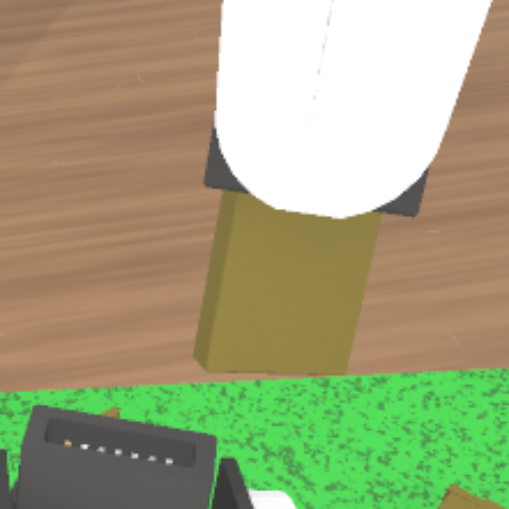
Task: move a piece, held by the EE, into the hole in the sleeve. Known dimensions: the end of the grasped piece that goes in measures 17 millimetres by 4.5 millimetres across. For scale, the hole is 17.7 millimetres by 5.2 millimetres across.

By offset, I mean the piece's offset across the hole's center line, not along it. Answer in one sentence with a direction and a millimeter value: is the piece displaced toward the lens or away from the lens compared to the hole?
It is displaced 6 mm away from the lens.
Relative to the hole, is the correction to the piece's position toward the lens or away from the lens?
Toward the lens
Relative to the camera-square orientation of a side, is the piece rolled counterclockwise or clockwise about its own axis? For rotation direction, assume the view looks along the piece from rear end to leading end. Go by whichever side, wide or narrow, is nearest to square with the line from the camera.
Counterclockwise
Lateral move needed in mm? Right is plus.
-15 mm
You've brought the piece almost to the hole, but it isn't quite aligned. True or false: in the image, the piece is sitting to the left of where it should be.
False
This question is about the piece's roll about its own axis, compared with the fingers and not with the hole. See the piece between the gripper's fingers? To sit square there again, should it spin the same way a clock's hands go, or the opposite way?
It should spin the same way as a clock's hands, by 24°.
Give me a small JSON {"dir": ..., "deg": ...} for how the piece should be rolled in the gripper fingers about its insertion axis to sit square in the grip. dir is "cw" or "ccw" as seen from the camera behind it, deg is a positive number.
{"dir": "cw", "deg": 24}
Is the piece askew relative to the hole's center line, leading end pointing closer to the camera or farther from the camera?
Closer
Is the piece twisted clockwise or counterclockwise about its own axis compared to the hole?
Counterclockwise
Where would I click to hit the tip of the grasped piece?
(268, 367)
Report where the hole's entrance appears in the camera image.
(119, 442)
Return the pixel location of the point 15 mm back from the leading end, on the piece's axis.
(293, 242)
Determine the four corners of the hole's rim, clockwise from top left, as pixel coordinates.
(49, 416), (197, 442), (194, 468), (42, 441)
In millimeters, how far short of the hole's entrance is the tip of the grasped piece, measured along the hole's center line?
10 mm
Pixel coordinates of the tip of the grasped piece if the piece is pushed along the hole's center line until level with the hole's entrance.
(252, 440)
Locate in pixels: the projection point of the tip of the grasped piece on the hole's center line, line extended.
(130, 368)
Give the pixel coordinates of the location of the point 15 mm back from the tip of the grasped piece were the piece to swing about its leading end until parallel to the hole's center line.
(292, 252)
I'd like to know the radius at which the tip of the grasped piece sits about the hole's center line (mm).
16 mm
